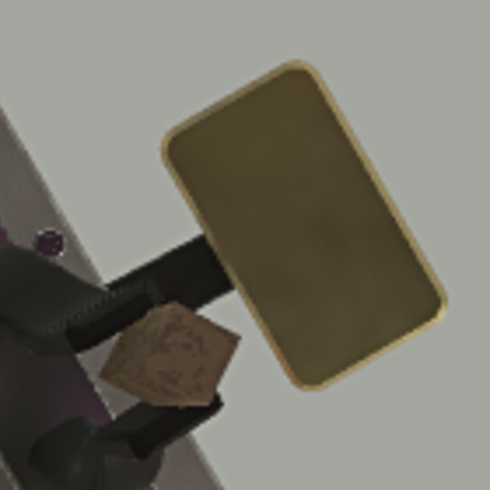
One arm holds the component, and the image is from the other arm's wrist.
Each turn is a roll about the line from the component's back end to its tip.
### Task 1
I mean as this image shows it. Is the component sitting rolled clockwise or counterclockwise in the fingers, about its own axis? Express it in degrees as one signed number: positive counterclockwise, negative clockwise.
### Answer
+32
